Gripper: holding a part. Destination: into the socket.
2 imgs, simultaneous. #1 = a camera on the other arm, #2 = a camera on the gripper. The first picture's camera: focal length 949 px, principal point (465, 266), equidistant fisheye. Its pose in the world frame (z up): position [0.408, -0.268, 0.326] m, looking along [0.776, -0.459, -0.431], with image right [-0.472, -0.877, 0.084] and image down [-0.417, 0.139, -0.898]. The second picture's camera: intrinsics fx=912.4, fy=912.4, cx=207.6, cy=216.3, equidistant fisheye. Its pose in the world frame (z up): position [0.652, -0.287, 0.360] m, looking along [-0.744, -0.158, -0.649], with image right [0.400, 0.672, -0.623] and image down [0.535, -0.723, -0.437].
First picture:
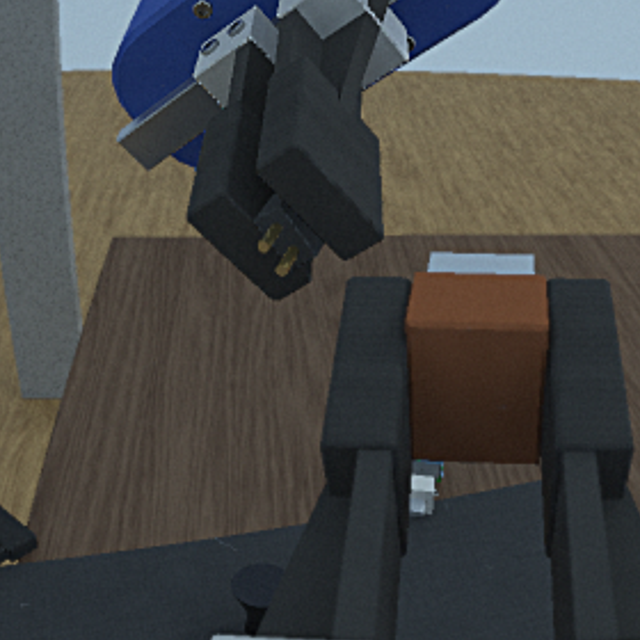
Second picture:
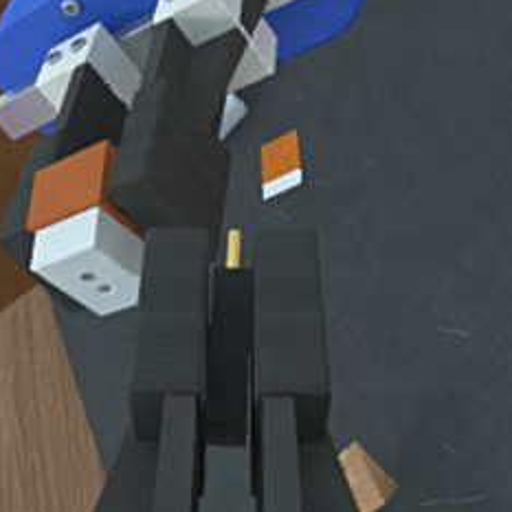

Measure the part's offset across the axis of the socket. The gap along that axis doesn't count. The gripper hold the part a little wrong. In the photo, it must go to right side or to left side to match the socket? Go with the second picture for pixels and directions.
Left side

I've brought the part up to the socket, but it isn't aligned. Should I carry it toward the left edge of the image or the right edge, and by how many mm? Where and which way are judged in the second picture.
The left edge, 24 mm

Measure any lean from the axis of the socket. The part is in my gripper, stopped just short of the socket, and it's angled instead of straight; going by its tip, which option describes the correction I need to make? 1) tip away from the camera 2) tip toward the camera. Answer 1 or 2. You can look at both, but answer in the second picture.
1

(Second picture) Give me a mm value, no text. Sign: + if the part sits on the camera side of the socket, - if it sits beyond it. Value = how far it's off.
26

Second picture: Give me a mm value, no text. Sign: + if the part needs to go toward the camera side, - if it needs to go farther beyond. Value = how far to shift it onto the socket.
-26

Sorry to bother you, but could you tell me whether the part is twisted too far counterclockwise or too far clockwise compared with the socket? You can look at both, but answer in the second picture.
Clockwise

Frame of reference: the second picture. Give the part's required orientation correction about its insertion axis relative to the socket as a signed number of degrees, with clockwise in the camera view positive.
-33°
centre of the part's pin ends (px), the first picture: (272, 259)
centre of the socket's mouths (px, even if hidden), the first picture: (481, 311)
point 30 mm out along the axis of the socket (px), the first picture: (486, 230)
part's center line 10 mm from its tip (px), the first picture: (288, 234)
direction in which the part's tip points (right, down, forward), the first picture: [-0.10, 0.44, -0.89]
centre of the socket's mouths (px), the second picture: (97, 283)
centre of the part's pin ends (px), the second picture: (234, 241)
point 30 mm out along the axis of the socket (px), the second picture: (83, 428)
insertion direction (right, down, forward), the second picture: [0.02, -0.81, 0.58]
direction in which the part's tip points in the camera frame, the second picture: [0.05, -0.84, 0.54]
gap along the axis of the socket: 6 mm
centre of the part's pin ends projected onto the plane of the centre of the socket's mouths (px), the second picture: (235, 213)
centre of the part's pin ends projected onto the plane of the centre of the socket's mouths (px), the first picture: (264, 275)
